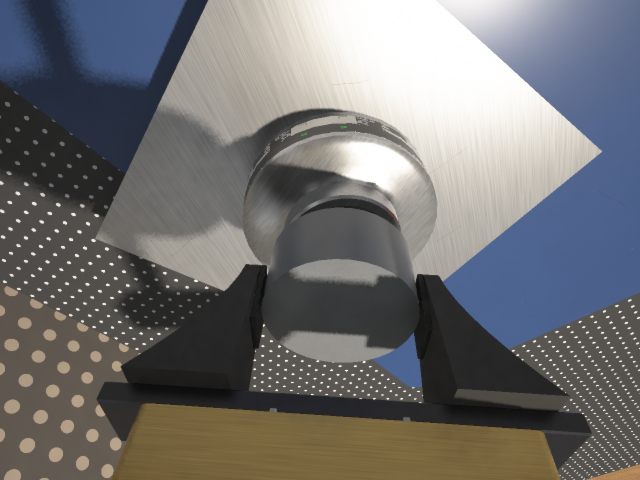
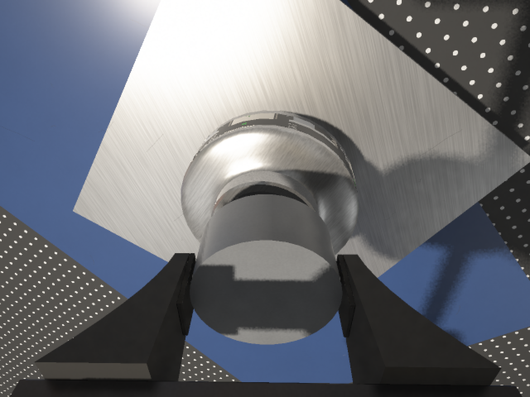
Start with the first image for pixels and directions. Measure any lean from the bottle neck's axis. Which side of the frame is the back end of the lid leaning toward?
Left
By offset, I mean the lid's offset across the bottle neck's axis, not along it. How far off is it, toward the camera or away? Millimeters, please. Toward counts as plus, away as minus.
+1 mm
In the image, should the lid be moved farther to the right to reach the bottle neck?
Yes
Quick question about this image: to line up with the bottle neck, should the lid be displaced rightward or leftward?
It should be displaced rightward.
